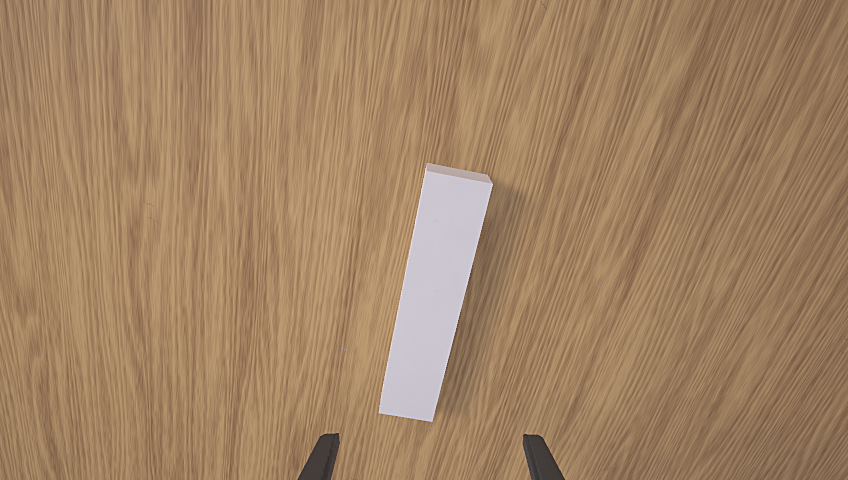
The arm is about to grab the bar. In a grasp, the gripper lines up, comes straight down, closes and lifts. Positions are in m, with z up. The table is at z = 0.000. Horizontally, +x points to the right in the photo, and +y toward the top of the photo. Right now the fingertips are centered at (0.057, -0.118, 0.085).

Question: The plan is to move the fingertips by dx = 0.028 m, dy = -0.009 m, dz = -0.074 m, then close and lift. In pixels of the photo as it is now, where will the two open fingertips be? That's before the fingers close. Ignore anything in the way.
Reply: (420, 342) and (546, 342)

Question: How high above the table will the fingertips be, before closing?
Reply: 0.011 m

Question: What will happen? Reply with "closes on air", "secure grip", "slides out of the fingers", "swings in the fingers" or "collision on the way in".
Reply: collision on the way in

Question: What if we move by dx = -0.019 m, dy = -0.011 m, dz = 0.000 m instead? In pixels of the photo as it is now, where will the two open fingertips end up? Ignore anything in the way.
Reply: (291, 460) and (469, 461)

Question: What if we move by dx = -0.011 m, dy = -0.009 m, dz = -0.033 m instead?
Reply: (329, 395) and (479, 396)

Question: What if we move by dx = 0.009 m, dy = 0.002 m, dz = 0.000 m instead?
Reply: (364, 433) and (549, 433)

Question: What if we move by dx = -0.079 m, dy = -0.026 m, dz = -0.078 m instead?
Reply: (228, 364) and (347, 364)
